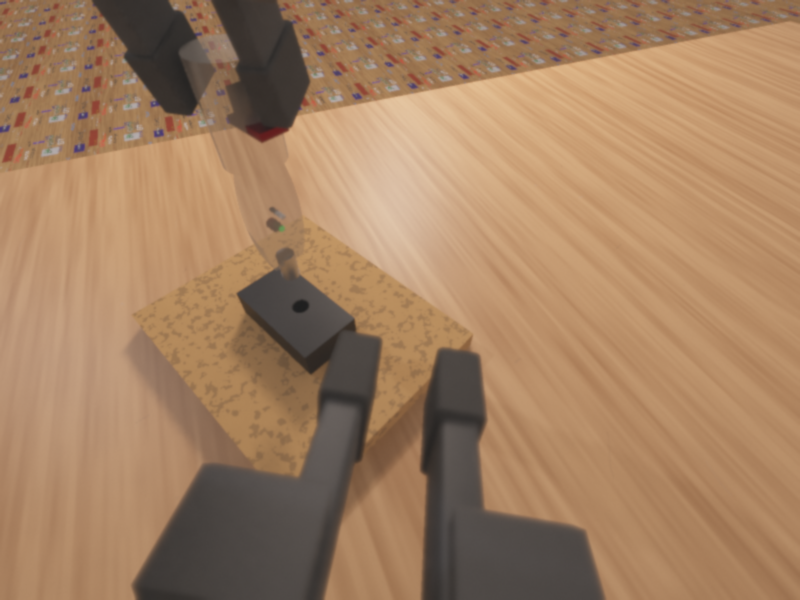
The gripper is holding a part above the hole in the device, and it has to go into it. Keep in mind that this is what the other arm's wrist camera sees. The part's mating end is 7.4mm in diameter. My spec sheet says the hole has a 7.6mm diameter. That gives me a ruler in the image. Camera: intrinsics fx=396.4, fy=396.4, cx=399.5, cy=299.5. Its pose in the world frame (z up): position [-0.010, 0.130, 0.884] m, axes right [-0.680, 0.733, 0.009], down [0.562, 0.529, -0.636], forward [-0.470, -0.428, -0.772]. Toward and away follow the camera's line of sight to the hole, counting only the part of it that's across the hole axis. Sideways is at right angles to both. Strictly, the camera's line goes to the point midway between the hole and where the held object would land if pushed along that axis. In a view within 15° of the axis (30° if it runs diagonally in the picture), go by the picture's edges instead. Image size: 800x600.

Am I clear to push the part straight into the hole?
Yes. It's lined up and straight, so guide it straight in.

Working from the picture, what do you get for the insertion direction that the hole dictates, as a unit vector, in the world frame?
[0.00, 0.00, -1.00]

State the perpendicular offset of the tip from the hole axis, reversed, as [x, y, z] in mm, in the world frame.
[0.0, 0.0, 0.0]
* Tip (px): (291, 274)
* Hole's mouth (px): (300, 306)
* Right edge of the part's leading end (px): (299, 272)
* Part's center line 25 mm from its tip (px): (277, 228)
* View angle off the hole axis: 40.5°
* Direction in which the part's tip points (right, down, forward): [0.00, 0.64, 0.77]
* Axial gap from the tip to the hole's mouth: 21.2 mm
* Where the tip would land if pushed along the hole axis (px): (300, 306)
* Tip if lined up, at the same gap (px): (291, 274)
